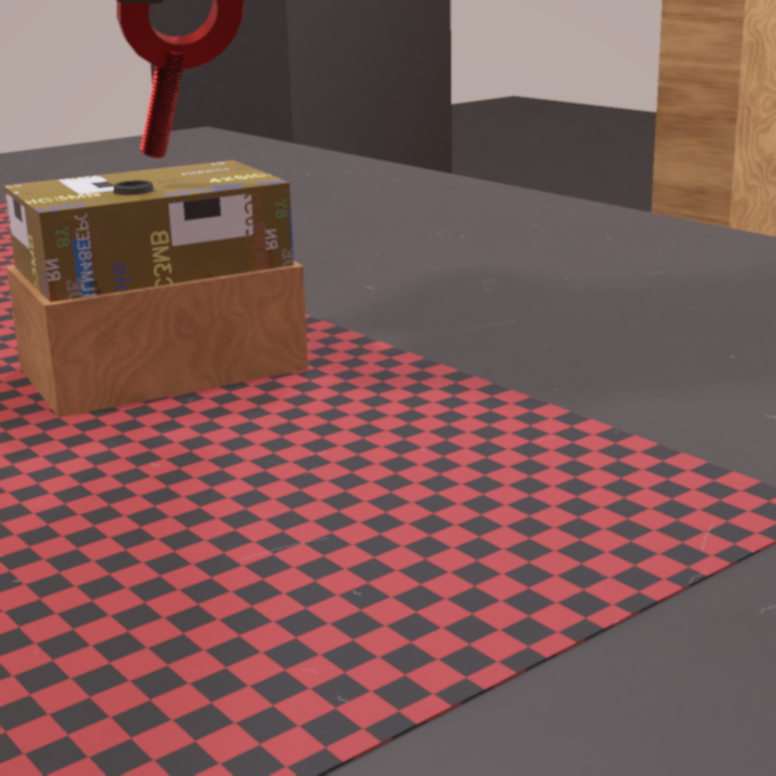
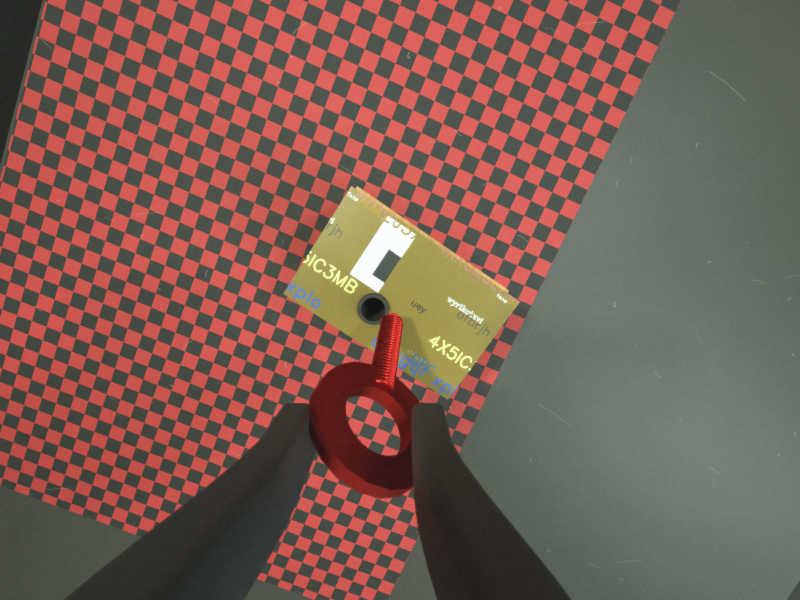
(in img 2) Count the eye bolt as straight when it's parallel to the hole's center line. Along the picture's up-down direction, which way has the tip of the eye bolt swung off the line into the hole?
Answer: Upward
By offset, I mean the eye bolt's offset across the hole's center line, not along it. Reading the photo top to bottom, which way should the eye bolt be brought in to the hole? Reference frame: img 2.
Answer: Toward the top
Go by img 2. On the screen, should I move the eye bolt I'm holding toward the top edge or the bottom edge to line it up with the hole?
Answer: top
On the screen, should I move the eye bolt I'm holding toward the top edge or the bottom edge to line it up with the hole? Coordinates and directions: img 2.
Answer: top
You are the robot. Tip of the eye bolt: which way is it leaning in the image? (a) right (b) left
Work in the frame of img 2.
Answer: a
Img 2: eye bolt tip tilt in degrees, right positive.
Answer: 5
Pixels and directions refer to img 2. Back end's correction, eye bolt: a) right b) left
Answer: a
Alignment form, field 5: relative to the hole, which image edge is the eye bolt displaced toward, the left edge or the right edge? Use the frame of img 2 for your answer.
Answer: Right edge
